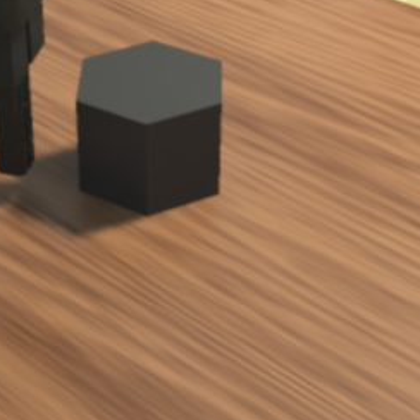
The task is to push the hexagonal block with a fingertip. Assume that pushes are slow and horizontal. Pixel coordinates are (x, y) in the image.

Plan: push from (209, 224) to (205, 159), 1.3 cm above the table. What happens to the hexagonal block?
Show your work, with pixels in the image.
In the image, it goes mostly up.
The center of mass is at (150, 125). Projected to the push's height, it's at (150, 144).
The push's line passes right of the center of mass.
Pushing up, right of the center of mass, turns it counterclockwise.
Answer: It slides, and turns counterclockwise by about 20° (seen from above).
